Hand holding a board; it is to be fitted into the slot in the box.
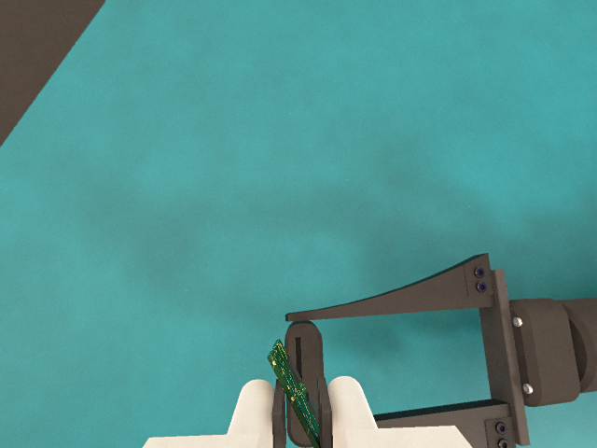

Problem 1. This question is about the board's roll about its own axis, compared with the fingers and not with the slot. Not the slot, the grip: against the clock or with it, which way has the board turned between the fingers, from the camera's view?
against
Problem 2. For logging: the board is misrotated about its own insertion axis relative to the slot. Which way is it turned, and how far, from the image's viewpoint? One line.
counterclockwise 27 degrees
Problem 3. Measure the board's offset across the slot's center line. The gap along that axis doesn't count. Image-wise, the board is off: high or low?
High
